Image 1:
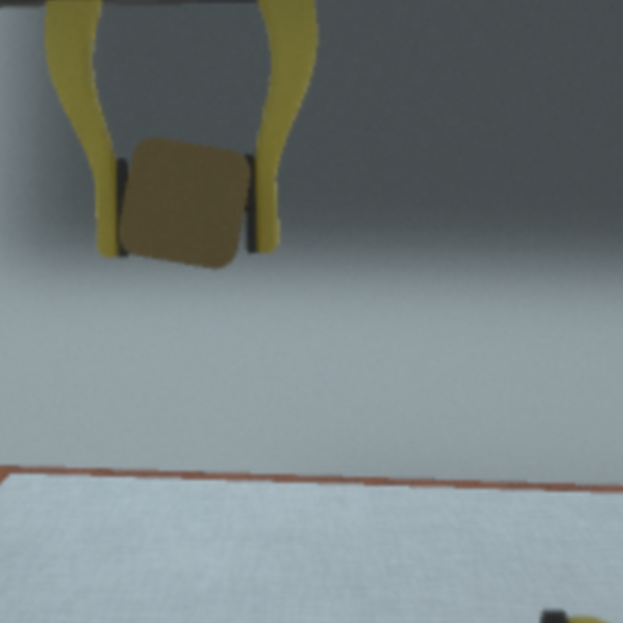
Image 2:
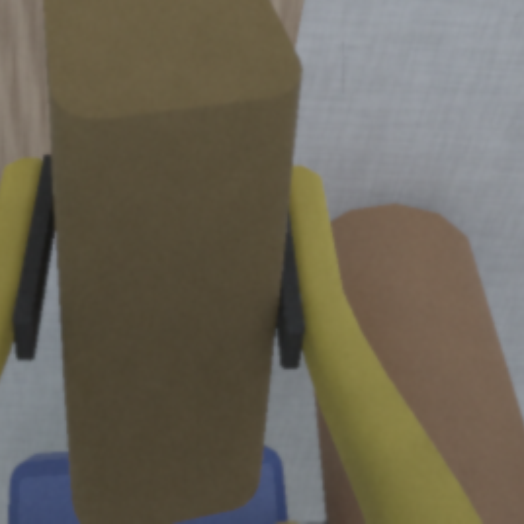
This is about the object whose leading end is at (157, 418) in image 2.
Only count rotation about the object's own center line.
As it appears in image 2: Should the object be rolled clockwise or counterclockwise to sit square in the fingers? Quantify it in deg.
Clockwise, 11.7 degrees
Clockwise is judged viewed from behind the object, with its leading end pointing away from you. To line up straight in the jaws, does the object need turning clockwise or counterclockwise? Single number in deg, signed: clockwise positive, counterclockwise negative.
+11.7
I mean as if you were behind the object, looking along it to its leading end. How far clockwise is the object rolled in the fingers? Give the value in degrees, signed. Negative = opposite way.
-11.7
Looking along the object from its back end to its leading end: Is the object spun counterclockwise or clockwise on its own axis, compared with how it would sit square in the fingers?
Counterclockwise
